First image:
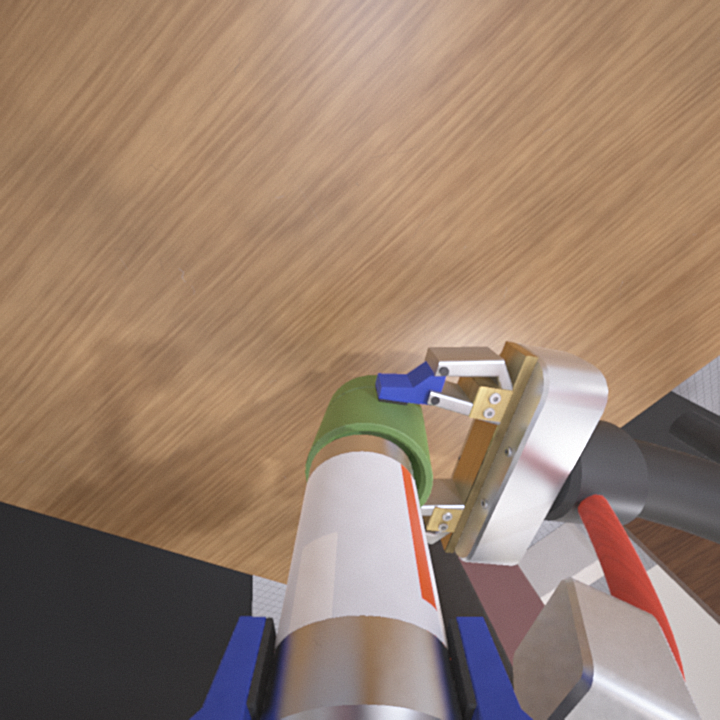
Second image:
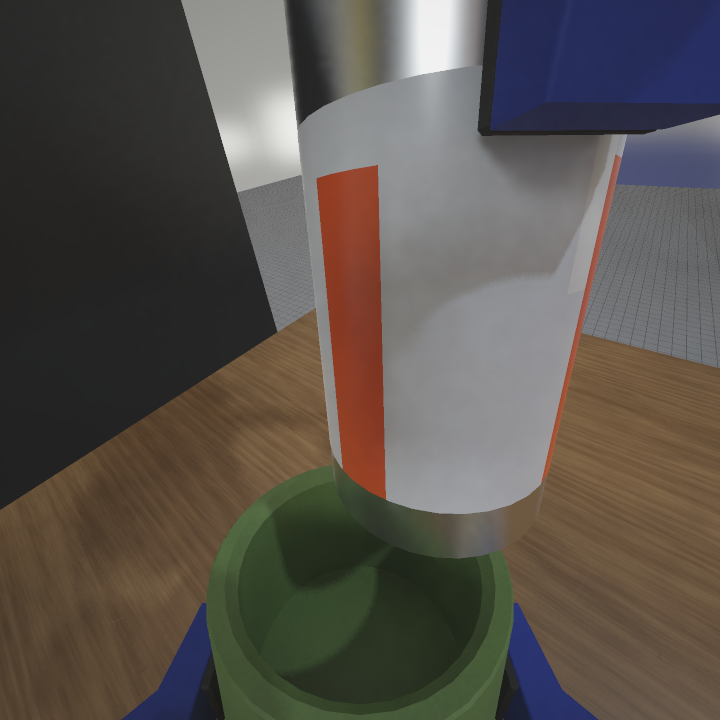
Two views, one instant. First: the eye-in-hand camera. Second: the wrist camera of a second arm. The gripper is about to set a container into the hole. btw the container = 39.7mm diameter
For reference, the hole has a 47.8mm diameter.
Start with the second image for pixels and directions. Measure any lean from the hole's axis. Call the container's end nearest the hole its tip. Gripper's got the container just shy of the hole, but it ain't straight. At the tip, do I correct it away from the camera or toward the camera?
Toward

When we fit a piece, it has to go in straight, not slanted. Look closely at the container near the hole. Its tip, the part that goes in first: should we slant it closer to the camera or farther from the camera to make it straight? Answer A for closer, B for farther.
A

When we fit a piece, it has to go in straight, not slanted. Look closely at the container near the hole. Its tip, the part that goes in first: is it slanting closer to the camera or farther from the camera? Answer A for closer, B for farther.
B

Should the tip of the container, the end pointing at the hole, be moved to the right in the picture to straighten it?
No

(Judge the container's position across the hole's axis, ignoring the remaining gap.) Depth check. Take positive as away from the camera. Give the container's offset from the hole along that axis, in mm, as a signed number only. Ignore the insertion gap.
+6

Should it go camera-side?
Yes.

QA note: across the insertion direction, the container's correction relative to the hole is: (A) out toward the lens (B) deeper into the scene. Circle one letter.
A

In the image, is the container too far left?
No
